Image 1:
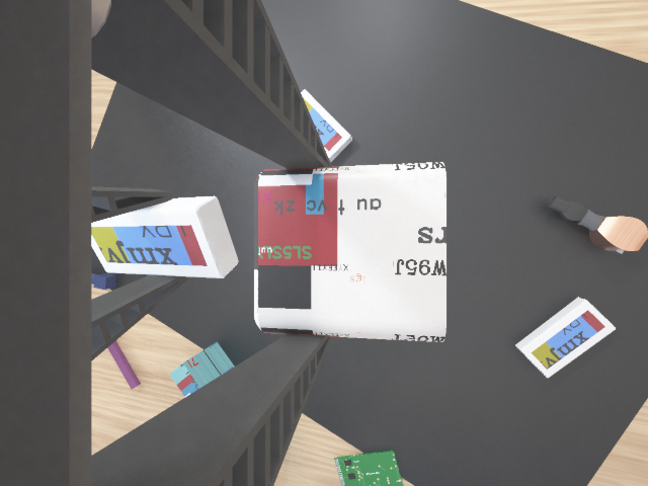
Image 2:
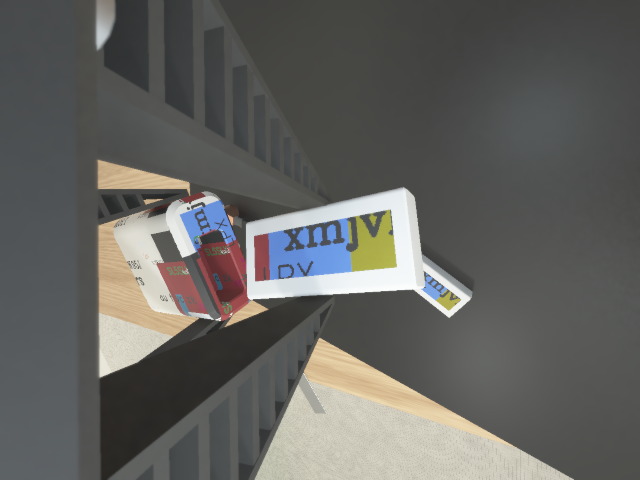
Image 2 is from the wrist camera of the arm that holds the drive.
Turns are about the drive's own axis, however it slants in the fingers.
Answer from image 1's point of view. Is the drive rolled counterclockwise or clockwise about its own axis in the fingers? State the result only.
counterclockwise
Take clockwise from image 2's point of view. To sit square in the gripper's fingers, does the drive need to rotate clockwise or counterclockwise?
counterclockwise
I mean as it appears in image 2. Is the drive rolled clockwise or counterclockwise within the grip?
clockwise
